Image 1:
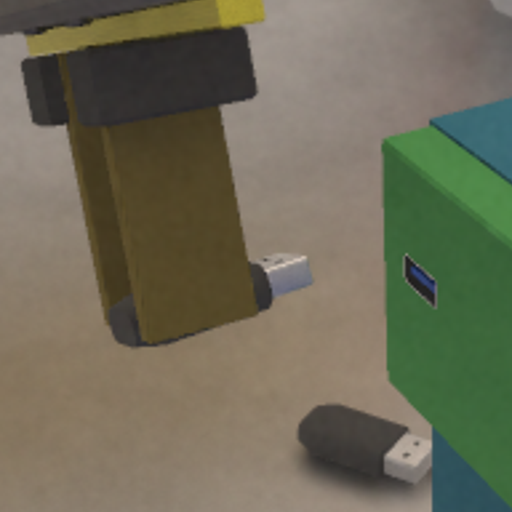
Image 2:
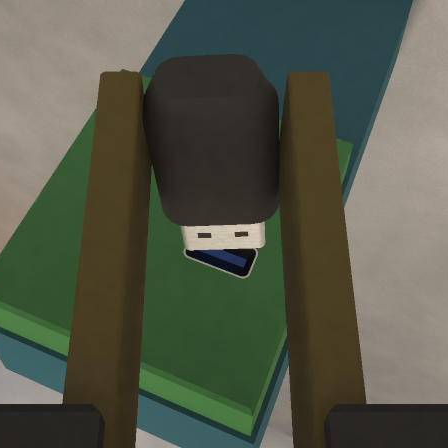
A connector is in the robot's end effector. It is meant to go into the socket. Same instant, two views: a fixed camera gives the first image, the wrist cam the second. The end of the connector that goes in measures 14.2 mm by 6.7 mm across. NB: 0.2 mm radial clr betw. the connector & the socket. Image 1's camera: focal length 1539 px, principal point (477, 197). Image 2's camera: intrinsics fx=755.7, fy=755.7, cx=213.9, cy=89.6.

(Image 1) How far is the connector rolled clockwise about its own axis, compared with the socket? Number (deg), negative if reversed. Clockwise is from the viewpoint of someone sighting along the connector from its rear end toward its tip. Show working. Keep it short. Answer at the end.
Across its tip, its midline runs from (292, 253) to (299, 283)
Matched to the socket, that would run from (295, 255) to (296, 281)
So it's rolled about 23° counterclockwise
=> -23
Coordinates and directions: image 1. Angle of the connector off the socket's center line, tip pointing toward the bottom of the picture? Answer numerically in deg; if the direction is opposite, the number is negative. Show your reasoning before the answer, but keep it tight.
Tip at (296, 268)
30 mm back along its center line: (172, 310)
If it were straight, that would be at (168, 306)
The difference has a component of 5.0 px toward the bottom of the picture
At about 4.73 px/mm, that's 5.0 / 4.73 = 1.1 mm
Its rear end leans asin(1.1 / 30) = 2° that way, so its tip points toward the top of the picture
=> -2
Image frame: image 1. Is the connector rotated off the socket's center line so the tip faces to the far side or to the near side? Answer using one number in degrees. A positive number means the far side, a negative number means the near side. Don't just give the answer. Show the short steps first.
If it were straight, the connector would be seen about 69° from end-on
It's seen about 66° from end-on
Its rear end leans 69 - 66 = 3° to the near side, so its tip points to the far side
=> 3
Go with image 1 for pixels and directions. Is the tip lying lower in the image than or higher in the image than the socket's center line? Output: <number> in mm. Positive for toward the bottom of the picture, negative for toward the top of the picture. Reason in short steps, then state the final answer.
Tip at (296, 268), socket at (420, 281)
Gap along the axis ≈ 29.0 mm
Pushed straight in, it lands at (410, 234)
Its miss has a component of 47.9 px toward the top of the picture
Scale that way ≈ 4.34 px/mm
Offset = 47.9 / 4.34 = 11.0 mm
=> -11.0
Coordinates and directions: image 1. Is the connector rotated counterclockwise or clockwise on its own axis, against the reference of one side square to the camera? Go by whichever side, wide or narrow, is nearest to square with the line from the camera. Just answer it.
clockwise
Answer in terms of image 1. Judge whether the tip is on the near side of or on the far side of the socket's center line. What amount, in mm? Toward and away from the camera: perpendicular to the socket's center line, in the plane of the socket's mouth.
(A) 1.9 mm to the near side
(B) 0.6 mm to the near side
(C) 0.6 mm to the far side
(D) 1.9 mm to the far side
A
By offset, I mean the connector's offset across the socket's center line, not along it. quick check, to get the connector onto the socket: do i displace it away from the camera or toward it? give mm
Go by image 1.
away from the camera, 1.9 mm
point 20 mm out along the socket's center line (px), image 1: (343, 305)
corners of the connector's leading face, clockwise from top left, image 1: (278, 252), (307, 255), (314, 285), (285, 280)
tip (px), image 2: (224, 232)
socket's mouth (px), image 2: (220, 252)
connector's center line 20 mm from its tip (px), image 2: (217, 167)
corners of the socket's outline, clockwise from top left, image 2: (196, 227), (257, 250), (246, 278), (183, 254)
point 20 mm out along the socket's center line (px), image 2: (221, 204)
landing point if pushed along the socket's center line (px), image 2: (223, 301)
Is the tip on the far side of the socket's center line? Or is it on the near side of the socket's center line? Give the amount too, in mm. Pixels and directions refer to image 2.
11.2 mm to the near side
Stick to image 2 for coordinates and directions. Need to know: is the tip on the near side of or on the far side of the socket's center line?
near side
